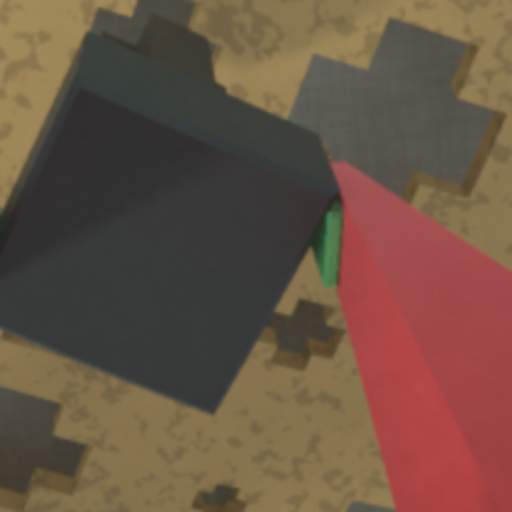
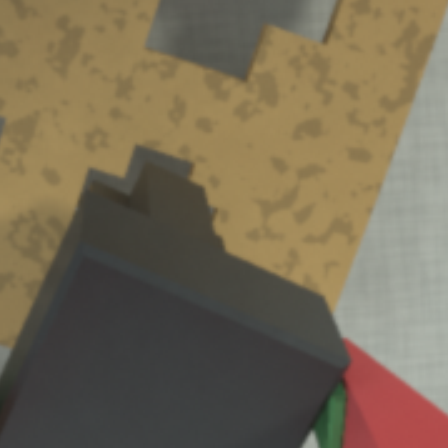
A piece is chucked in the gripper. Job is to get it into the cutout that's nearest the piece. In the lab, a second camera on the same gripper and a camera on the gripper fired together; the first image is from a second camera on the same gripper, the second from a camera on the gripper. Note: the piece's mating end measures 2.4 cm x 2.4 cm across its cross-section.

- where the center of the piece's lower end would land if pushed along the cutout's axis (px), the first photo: [150, 54]
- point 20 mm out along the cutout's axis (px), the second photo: [145, 240]
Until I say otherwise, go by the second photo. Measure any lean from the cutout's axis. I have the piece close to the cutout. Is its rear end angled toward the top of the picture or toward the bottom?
Bottom
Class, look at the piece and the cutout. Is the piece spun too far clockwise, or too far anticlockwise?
clockwise
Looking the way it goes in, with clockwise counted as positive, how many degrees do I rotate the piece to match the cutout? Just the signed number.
-7
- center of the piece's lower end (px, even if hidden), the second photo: [144, 233]
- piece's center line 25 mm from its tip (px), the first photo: [150, 127]
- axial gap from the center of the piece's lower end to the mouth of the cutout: 15.2 mm
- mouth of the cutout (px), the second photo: [144, 217]
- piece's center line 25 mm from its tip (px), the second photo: [147, 283]
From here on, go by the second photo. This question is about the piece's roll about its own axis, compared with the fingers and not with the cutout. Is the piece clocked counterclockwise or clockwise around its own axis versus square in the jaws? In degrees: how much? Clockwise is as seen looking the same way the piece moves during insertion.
25° clockwise
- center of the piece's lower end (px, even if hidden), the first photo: [150, 83]
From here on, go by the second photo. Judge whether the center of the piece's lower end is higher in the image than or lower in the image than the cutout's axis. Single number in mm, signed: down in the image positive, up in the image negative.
-0.1
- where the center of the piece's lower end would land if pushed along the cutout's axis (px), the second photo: [144, 216]
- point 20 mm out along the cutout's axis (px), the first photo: [150, 93]
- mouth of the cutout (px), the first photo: [150, 53]
